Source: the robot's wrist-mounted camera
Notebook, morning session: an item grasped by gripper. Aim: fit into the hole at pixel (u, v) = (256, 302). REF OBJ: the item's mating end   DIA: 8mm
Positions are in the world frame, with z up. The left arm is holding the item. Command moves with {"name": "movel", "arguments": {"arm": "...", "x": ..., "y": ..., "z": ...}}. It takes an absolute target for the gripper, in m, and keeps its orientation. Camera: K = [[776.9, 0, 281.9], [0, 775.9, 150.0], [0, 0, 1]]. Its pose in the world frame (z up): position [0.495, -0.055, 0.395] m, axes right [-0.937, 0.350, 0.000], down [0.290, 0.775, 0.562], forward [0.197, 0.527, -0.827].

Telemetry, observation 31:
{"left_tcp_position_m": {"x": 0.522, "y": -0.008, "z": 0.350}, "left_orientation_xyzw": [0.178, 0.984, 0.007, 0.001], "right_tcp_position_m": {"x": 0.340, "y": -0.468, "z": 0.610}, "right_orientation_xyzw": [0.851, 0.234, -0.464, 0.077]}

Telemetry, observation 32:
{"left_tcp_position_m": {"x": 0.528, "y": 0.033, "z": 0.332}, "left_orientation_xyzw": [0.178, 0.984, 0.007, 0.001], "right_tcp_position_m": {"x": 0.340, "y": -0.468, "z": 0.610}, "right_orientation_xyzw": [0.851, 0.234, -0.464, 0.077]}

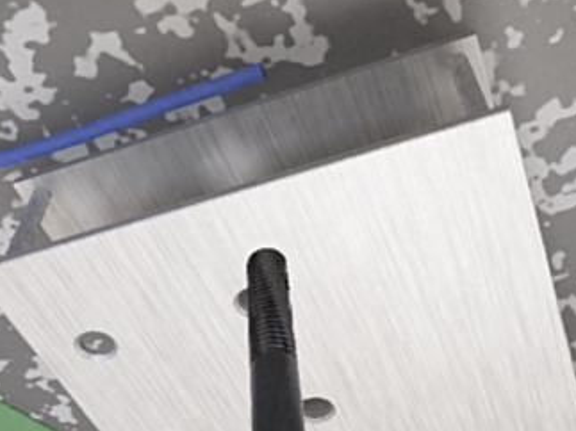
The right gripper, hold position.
{"name": "movel", "arguments": {"arm": "right", "x": 0.340, "y": -0.468, "z": 0.610}}
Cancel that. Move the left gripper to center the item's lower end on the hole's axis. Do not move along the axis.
{"name": "movel", "arguments": {"arm": "left", "x": 0.541, "y": 0.060, "z": 0.332}}
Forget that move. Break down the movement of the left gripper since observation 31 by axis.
{"x": 0.006, "y": 0.041, "z": -0.018}
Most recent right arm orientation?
[0.851, 0.234, -0.464, 0.077]
